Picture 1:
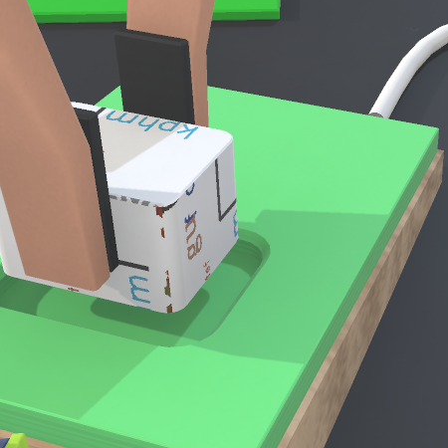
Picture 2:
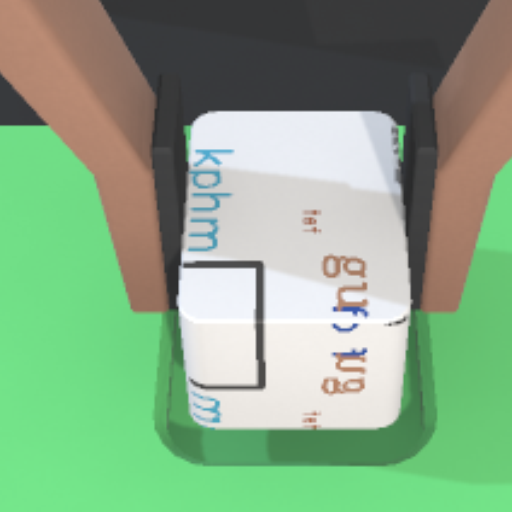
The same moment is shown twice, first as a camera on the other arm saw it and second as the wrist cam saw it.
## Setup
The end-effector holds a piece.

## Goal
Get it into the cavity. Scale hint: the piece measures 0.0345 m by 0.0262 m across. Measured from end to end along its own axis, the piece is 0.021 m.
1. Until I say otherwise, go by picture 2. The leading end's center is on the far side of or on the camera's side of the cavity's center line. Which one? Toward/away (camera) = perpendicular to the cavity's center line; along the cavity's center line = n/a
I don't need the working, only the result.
Camera's side
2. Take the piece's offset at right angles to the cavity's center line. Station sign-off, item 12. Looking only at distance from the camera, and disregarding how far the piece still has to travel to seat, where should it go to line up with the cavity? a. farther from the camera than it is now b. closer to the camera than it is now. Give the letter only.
a
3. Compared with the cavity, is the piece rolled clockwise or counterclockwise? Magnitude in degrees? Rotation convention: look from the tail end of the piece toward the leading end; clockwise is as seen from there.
0 degrees
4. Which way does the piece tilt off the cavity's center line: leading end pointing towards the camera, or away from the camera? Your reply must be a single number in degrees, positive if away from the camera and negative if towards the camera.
0
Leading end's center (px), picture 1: [125, 253]
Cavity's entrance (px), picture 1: [132, 265]
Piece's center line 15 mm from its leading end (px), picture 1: [115, 181]
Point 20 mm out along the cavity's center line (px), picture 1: [119, 170]
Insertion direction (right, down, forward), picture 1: [-0.05, 0.83, 0.56]
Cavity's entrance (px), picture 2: [295, 324]
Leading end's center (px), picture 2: [294, 319]
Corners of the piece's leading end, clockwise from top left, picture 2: [201, 222], [388, 222], [401, 429], [188, 429]
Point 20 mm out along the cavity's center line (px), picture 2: [295, 223]
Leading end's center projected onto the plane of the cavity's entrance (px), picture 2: [294, 330]
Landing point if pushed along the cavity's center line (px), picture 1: [126, 264]
